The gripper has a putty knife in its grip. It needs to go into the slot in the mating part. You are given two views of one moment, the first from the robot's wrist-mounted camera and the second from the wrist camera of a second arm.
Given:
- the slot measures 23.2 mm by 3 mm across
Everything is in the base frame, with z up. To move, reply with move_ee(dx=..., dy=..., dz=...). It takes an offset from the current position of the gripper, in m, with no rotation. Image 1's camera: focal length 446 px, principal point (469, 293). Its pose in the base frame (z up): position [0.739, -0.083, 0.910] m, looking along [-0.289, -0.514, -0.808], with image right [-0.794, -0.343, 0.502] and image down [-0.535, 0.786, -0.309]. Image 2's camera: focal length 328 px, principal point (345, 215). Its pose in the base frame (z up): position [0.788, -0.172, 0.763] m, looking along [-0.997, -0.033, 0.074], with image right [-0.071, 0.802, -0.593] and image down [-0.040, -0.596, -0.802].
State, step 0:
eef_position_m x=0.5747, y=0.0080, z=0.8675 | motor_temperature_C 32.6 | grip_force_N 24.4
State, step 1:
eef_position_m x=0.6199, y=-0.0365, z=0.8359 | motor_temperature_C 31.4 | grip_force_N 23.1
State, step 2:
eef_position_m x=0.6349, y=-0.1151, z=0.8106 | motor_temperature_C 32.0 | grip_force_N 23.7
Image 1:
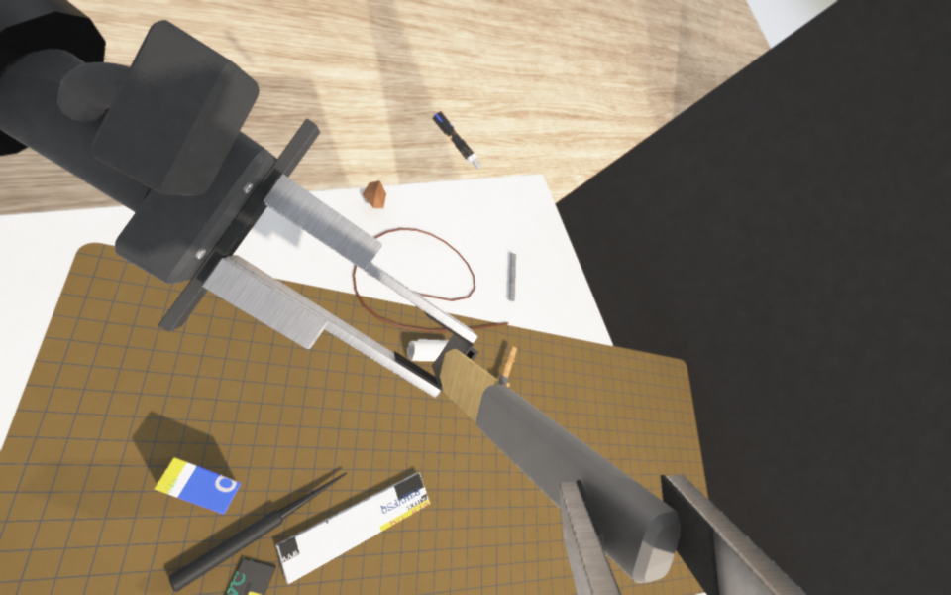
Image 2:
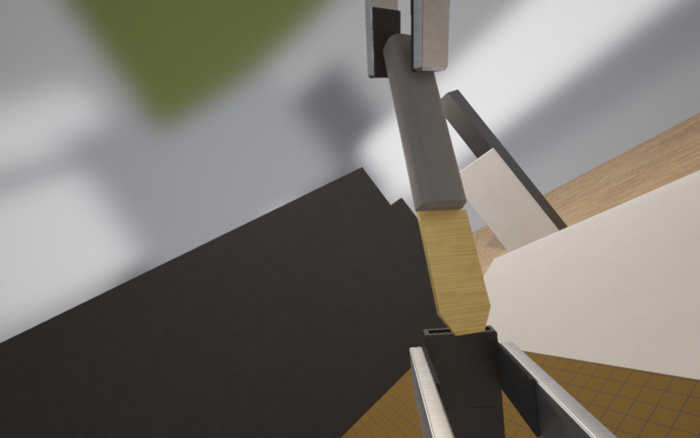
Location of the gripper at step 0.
x=0.5747, y=0.0080, z=0.8675
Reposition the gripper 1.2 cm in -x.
move_ee(dx=-0.0120, dy=0.0000, dz=0.0000)
